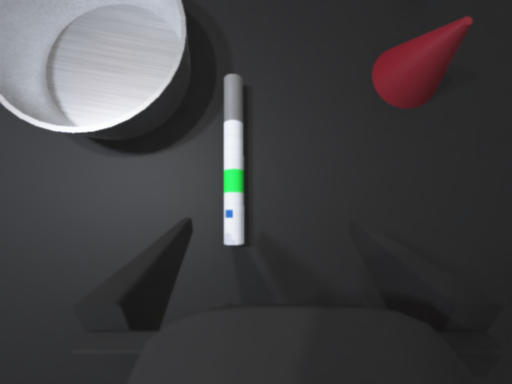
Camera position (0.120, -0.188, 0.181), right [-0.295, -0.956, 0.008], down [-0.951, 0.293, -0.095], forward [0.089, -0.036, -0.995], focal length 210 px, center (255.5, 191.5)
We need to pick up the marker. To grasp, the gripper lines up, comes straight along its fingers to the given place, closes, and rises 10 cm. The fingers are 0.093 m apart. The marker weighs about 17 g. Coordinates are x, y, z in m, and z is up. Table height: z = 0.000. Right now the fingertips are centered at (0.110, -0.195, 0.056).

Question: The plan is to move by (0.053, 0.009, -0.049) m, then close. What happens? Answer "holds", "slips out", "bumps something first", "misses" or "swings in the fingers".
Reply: holds
